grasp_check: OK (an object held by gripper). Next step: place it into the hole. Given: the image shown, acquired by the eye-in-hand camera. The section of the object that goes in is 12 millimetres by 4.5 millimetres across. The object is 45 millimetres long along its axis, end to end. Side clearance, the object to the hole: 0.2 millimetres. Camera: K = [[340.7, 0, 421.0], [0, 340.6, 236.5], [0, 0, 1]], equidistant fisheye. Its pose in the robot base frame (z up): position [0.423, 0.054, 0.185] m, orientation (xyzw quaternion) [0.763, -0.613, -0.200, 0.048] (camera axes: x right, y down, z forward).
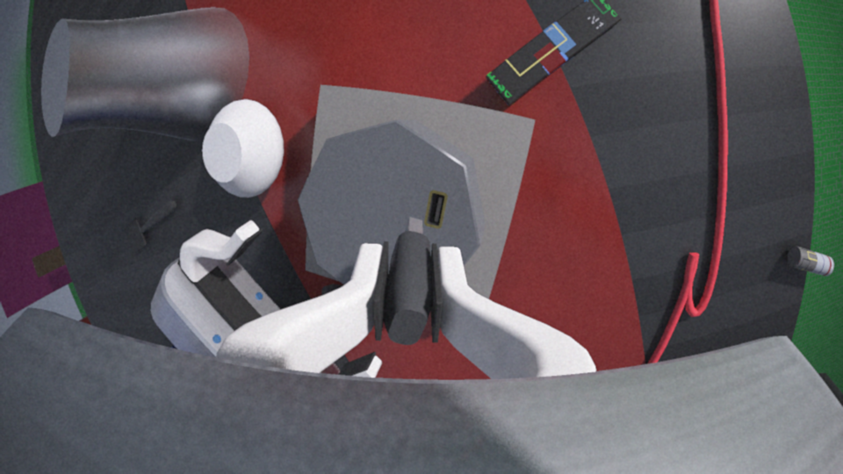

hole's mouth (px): (435, 209)
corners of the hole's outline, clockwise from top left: (432, 192), (445, 195), (438, 226), (426, 223)
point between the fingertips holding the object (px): (409, 261)
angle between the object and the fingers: 0°
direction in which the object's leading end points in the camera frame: [-0.01, -0.47, 0.88]
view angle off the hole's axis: 19°
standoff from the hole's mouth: 20.0 mm
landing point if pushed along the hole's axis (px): (424, 217)
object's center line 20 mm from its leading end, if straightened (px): (390, 256)

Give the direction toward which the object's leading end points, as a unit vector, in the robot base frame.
[0.10, 0.27, -0.96]

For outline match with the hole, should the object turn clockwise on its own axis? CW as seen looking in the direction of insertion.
no

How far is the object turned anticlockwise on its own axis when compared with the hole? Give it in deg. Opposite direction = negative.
-9

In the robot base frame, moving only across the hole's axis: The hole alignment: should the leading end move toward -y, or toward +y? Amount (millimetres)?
3.5 mm -y

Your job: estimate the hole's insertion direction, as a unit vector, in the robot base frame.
[0.00, 0.00, -1.00]

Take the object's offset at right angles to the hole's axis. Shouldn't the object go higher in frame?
Yes

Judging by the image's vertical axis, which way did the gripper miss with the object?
Down

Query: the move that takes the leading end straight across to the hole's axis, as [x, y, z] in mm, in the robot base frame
[4.2, -3.5, 0.0]

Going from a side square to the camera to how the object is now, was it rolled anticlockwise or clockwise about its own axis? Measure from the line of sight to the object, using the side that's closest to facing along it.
clockwise

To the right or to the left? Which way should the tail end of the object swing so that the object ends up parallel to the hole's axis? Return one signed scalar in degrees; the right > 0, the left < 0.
-15

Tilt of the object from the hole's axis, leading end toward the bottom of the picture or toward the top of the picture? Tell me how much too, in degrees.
9° up

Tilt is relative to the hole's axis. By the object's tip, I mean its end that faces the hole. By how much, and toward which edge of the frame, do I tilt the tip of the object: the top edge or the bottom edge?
9° toward the bottom edge

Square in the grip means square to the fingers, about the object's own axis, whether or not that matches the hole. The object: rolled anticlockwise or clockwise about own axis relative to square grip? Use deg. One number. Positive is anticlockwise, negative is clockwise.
-15
